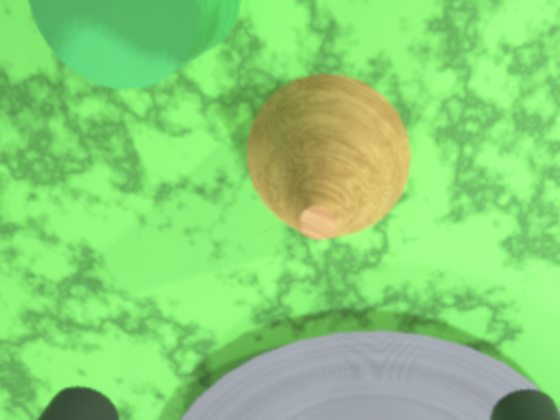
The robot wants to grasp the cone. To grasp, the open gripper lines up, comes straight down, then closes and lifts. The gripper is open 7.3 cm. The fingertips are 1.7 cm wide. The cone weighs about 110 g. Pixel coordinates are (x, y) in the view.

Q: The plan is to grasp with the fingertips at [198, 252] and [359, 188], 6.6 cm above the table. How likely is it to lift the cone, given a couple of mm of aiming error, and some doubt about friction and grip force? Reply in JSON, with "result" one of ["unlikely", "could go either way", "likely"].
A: {"result": "likely"}
